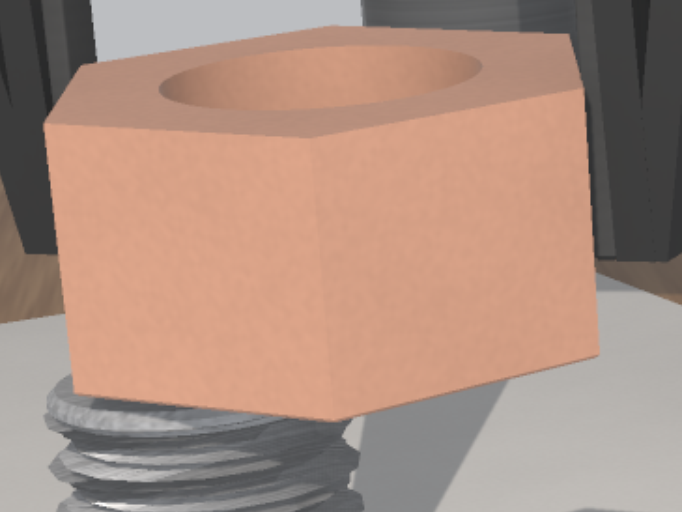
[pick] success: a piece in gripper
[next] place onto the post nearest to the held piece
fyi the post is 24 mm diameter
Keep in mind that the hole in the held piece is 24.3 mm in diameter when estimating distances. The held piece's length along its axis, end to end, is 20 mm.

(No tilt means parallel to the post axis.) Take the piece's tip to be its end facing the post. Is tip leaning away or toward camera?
away
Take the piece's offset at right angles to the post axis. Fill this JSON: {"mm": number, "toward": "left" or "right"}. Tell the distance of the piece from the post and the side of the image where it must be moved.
{"mm": 11.4, "toward": "left"}
